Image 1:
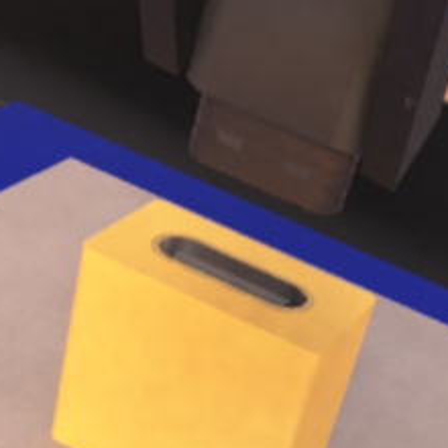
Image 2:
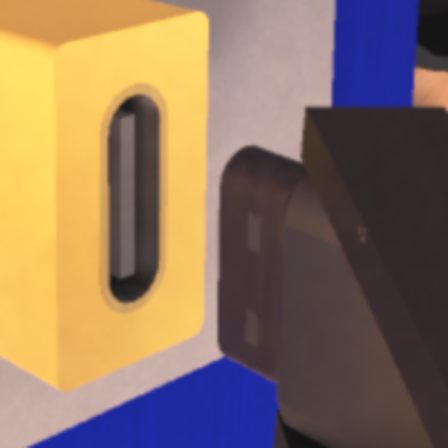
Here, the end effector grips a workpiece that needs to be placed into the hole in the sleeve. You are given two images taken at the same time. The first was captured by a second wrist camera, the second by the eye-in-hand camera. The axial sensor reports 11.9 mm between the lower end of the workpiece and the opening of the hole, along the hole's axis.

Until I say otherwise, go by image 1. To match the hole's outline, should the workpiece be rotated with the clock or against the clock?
with
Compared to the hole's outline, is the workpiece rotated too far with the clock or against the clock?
against
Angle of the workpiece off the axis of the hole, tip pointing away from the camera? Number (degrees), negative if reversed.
1.2
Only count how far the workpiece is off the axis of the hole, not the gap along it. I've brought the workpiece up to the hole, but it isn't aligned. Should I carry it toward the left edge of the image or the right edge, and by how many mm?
The left edge, 1 mm
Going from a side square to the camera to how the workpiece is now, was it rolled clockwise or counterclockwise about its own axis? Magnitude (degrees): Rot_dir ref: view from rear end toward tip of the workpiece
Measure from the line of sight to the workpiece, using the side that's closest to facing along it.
Clockwise, 16.4 degrees
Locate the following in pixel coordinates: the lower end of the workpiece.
(264, 179)
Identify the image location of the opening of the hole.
(232, 271)
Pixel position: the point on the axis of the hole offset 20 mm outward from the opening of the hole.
(274, 105)
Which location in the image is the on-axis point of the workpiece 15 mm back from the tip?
(303, 46)
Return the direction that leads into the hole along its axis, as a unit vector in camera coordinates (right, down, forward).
[-0.22, 0.77, 0.60]
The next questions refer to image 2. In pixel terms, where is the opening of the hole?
(134, 199)
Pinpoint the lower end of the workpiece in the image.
(240, 252)
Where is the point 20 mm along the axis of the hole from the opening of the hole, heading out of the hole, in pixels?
(323, 273)
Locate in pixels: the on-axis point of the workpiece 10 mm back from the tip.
(342, 298)
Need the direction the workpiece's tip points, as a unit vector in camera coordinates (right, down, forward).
[-0.62, -0.21, 0.76]
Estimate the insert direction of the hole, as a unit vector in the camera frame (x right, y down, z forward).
[-0.62, -0.17, 0.76]
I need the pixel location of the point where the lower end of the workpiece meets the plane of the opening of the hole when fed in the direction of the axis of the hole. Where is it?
(133, 210)
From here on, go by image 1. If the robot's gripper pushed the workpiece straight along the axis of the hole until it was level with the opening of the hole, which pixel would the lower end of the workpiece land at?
(239, 275)
